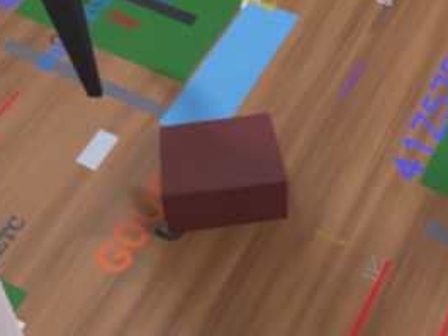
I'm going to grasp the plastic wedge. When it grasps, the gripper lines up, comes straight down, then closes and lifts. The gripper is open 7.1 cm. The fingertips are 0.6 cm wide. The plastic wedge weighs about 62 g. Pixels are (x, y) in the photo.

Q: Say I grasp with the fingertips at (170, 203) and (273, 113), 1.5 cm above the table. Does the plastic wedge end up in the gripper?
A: No
